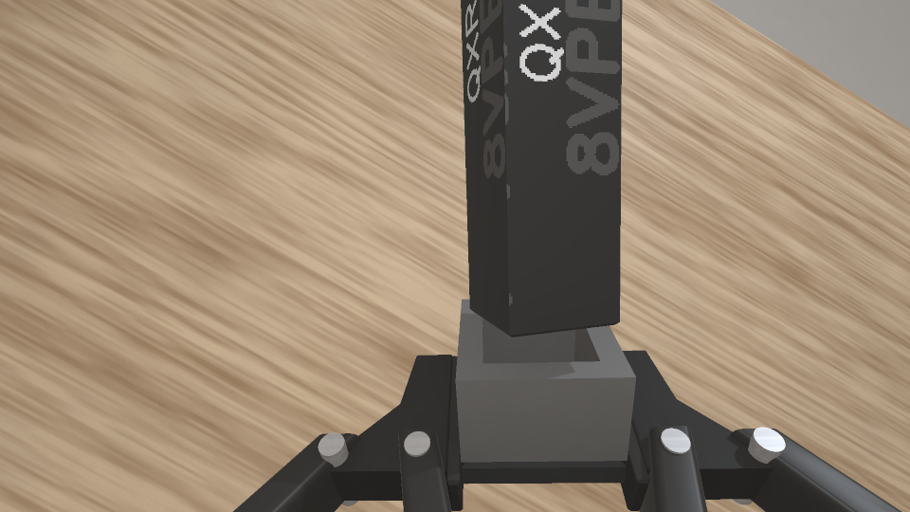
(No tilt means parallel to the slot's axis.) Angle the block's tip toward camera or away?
away
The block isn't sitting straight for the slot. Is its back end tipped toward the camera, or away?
Away
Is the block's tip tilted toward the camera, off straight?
Yes.
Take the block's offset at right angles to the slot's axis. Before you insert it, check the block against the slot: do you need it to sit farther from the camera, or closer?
Farther
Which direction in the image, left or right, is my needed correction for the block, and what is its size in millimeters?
Left, 1 mm
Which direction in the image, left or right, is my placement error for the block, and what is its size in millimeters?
Right, 1 mm
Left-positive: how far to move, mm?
1 mm
